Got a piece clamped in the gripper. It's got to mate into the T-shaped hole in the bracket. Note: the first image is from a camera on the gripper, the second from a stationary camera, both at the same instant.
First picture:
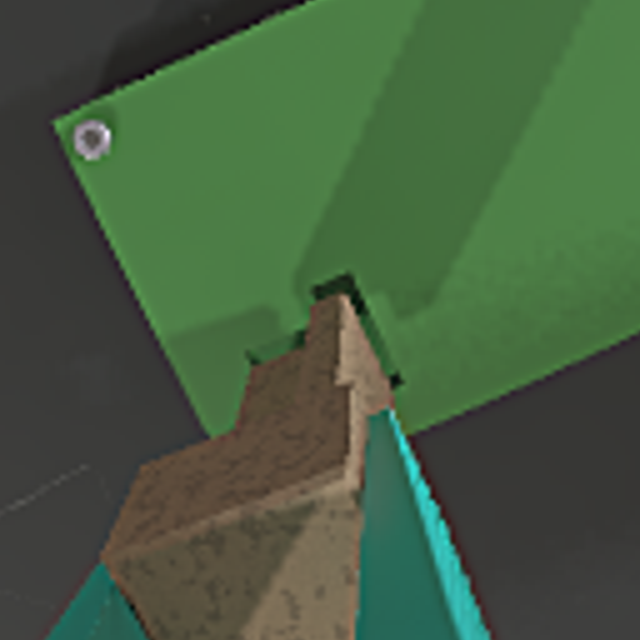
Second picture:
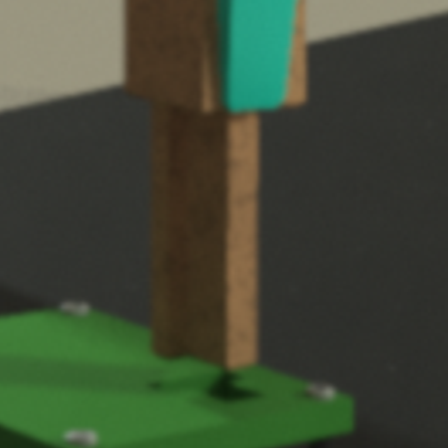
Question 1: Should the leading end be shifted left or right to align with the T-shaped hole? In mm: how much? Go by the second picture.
0 mm

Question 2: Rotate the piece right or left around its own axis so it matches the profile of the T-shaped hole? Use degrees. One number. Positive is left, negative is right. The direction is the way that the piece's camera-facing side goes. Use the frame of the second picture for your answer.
0
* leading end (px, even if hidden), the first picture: (315, 363)
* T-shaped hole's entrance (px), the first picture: (317, 354)
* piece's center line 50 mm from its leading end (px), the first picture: (299, 483)
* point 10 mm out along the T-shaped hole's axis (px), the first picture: (315, 372)
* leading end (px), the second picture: (213, 360)
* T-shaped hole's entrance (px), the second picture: (215, 388)
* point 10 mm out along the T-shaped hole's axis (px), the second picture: (215, 346)
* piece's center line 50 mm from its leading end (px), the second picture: (214, 146)
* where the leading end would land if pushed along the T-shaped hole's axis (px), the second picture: (213, 388)
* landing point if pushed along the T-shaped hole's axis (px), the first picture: (316, 351)
